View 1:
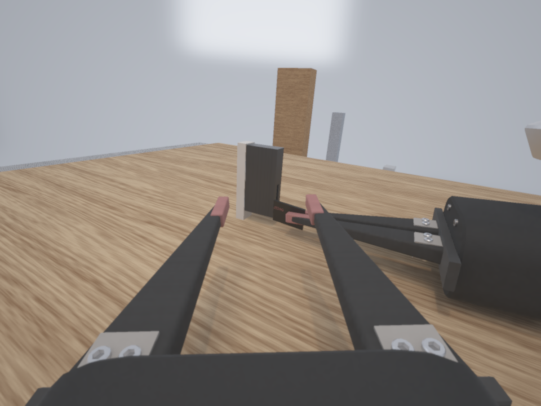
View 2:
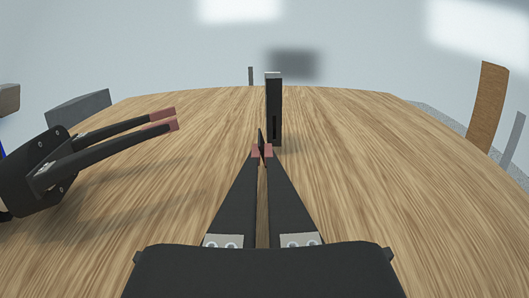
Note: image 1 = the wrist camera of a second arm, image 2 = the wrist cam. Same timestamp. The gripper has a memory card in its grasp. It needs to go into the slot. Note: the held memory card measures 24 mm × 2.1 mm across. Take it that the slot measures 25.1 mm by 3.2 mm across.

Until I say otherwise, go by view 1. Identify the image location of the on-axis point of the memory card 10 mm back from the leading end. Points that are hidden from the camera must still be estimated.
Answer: (282, 213)

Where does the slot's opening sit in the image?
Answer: (277, 196)

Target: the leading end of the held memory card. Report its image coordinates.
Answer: (273, 210)

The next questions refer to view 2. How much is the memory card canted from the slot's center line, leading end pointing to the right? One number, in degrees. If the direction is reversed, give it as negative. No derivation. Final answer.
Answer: -1

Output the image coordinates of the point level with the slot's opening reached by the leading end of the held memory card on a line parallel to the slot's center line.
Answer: (262, 137)

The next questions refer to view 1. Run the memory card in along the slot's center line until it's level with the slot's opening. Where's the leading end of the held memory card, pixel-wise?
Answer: (271, 209)

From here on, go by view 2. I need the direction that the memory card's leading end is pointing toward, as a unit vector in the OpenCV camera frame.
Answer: [-0.02, -0.55, 0.83]

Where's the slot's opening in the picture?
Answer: (274, 128)

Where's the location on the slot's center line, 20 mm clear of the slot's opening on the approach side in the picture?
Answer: (275, 137)

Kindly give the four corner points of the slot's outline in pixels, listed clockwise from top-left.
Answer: (272, 116), (275, 115), (275, 139), (272, 139)

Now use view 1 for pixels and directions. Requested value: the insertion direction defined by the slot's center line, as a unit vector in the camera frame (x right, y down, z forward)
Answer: [-0.89, -0.21, 0.40]

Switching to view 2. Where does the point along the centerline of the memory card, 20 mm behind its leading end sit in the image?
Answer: (262, 149)

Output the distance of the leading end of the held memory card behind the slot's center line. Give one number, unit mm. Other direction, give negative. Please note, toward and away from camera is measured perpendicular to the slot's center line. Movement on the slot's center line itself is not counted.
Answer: 9.3

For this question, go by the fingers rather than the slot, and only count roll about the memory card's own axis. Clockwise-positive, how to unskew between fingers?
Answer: +14°

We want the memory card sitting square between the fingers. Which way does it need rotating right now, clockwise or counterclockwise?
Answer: It needs rotating clockwise, by 14°.

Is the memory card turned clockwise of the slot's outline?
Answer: No.

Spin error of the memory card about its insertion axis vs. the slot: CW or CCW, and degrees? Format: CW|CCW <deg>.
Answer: CCW 14

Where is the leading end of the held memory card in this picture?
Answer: (262, 138)

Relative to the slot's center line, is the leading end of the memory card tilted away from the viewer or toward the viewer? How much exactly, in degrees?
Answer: 5° toward

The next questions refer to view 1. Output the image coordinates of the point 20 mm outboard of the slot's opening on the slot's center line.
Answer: (295, 201)

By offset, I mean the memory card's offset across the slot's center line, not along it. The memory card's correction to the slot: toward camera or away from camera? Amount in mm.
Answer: Away from camera, 7.1 mm.

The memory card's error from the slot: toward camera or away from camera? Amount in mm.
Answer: Toward camera, 7.1 mm.
